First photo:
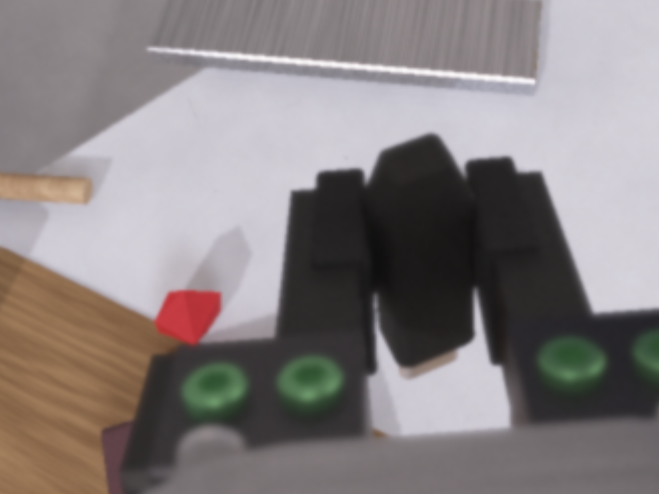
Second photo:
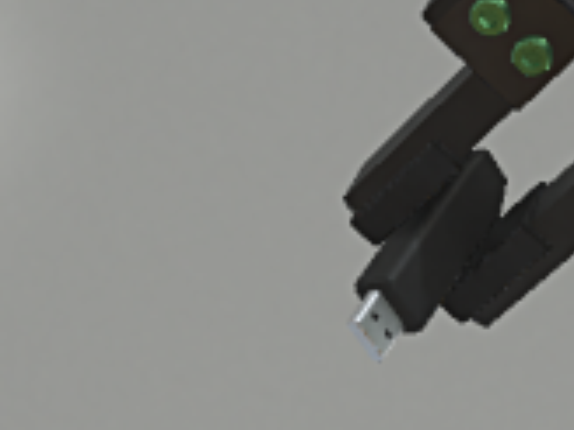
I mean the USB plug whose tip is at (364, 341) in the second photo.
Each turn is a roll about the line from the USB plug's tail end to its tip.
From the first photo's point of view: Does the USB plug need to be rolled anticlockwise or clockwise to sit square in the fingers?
clockwise
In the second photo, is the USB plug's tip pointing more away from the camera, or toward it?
toward
